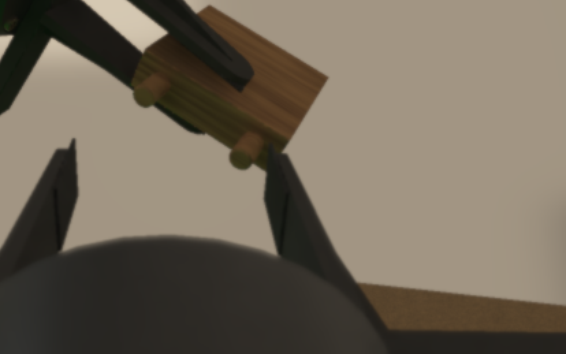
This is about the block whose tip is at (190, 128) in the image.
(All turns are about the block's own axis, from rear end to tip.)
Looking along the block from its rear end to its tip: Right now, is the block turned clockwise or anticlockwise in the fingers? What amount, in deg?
clockwise, 11°
